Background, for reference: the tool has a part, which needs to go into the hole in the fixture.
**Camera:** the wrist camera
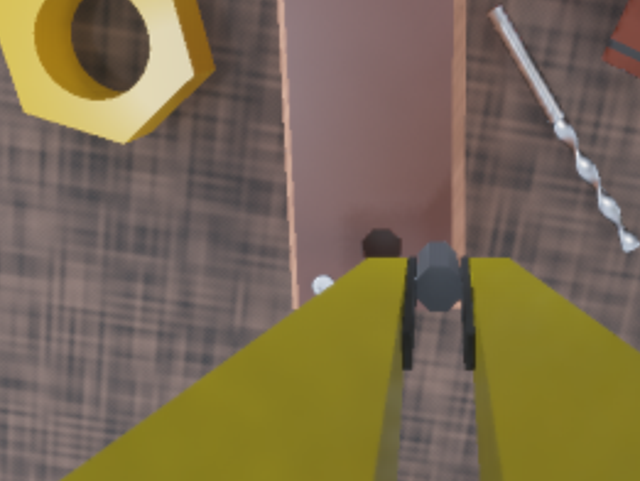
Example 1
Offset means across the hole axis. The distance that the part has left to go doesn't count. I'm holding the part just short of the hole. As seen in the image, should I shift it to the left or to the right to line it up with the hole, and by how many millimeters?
To the left, 11.1 mm
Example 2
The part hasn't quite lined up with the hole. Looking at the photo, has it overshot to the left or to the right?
It has overshot to the right.
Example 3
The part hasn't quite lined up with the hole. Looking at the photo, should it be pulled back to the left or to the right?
It should be pulled back to the left.
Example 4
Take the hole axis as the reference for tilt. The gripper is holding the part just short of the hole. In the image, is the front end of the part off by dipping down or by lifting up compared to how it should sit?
down
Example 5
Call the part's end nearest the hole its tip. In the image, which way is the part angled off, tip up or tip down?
Tip down
